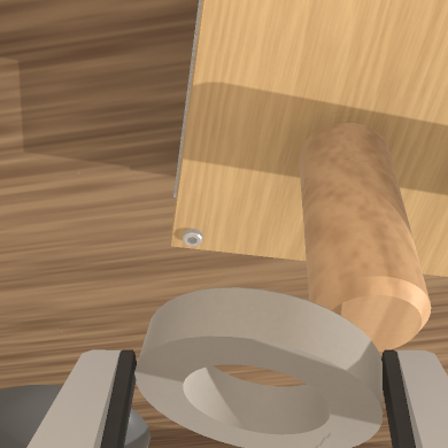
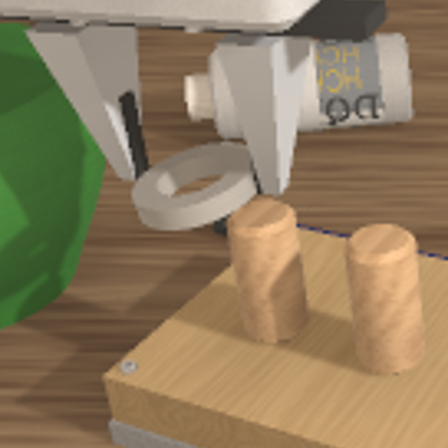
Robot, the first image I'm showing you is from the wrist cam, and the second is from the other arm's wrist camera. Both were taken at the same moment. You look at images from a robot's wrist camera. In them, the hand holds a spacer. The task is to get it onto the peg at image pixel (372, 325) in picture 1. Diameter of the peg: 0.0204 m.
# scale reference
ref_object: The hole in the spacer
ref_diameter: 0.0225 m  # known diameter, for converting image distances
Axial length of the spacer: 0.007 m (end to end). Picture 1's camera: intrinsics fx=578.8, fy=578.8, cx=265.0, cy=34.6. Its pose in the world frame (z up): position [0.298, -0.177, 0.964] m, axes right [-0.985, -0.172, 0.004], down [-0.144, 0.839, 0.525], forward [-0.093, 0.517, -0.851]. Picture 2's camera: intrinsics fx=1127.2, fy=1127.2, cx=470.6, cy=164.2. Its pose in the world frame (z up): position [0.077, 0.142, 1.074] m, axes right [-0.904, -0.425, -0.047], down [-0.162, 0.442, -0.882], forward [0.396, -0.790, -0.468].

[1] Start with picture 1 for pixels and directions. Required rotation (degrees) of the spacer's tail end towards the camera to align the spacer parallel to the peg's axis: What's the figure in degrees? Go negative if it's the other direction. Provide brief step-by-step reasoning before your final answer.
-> Leading end at (263, 352)
10 mm back along its center line: (252, 422)
If it were straight, that would be at (263, 421)
The difference has a component of 2.0 px away from the camera
At about 3.48 px/mm, that's 2.0 / 3.48 = 0.6 mm
Its tail end leans asin(0.6 / 10) = 3° that way, so its leading end points towards the camera
Final answer: +3
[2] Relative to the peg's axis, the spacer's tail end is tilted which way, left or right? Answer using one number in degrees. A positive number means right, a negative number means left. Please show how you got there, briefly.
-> Leading end at (263, 352)
10 mm back along its center line: (252, 422)
If it were straight, that would be at (263, 421)
The difference has a component of 10.8 px left
At about 6.81 px/mm, that's 10.8 / 6.81 = 1.6 mm
Its tail end leans asin(1.6 / 10) = 9° that way, so its leading end points right
Final answer: -9
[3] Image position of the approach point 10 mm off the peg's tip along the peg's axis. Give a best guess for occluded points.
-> (382, 387)
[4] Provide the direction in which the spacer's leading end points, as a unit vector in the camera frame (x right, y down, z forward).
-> [0.15, -0.58, 0.80]
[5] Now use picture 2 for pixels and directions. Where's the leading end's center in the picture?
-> (201, 195)
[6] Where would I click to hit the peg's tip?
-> (260, 213)
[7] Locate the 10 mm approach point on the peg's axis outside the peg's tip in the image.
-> (255, 183)
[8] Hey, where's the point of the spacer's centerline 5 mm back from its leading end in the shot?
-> (196, 181)
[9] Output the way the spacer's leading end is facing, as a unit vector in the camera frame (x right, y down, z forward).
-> [0.21, 0.85, 0.48]
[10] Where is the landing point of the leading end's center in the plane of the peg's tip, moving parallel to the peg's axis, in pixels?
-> (204, 207)
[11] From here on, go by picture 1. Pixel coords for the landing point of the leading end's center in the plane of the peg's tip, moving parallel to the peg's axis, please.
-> (263, 326)
